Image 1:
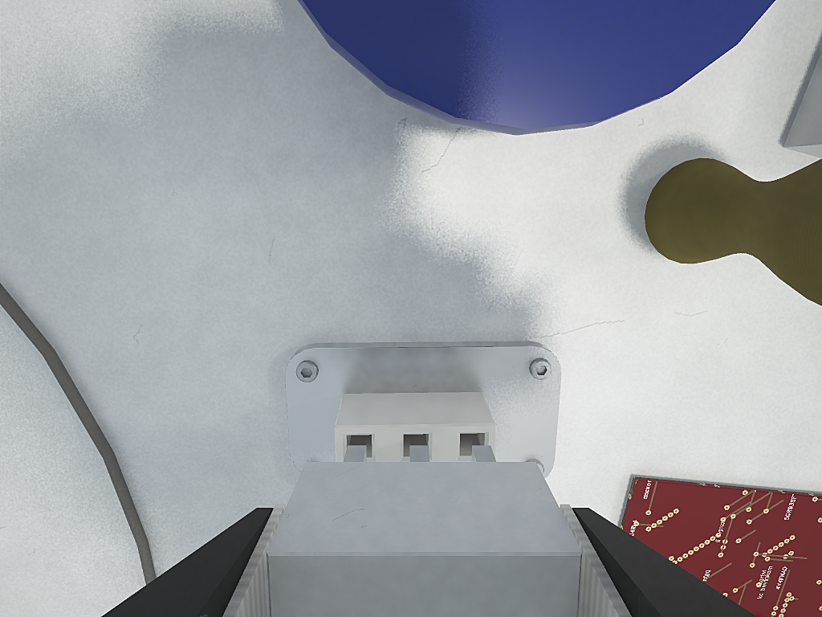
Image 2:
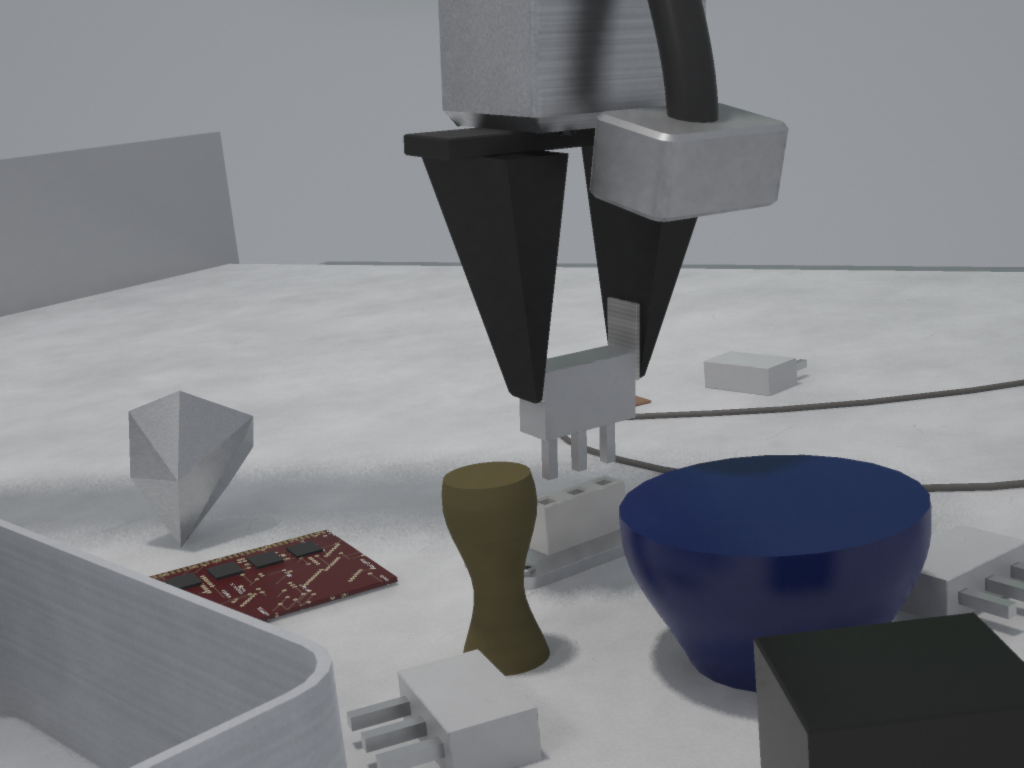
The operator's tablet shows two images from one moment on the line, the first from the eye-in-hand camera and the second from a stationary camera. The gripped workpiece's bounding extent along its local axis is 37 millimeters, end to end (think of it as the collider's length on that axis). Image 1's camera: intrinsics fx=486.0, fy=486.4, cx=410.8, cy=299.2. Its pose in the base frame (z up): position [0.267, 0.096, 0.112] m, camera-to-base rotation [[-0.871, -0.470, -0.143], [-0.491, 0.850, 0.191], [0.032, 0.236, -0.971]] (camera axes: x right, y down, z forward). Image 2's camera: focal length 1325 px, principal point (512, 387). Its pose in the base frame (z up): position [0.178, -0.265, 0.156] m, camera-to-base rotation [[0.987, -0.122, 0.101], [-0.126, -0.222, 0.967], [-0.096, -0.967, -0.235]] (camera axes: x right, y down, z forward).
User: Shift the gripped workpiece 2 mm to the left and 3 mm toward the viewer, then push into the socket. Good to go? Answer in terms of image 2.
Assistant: No. That move goes the wrong way. Swing the gripped workpiece's back end 4° to the left and 2° away from the viewer, pivoting on its leading end. Shift the gripped workpiece 2 mm to the left and 3 mm away from the viewer. Then push it straight in.
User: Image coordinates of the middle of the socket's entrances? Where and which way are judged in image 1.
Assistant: (416, 447)
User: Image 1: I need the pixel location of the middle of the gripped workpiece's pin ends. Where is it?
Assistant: (419, 454)
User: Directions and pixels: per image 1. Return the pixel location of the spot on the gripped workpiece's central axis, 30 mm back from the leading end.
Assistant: (422, 562)
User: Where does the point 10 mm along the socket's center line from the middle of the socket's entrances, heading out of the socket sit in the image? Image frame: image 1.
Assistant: (418, 475)
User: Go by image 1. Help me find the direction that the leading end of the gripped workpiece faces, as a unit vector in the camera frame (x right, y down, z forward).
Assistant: [0.00, -0.17, 0.99]
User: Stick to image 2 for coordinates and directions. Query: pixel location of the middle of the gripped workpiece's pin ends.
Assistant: (579, 469)
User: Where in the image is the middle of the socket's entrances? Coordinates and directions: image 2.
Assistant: (575, 490)
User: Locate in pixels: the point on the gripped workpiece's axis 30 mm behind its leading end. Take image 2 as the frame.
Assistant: (577, 379)
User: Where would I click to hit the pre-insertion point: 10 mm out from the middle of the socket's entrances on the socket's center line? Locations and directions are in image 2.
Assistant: (573, 461)
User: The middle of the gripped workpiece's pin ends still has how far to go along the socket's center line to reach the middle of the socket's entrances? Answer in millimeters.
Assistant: 8 mm
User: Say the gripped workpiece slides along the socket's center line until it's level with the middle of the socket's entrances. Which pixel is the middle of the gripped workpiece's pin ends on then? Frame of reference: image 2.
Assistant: (581, 492)
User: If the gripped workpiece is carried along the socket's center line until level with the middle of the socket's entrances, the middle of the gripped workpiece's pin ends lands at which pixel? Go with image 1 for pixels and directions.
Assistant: (417, 433)
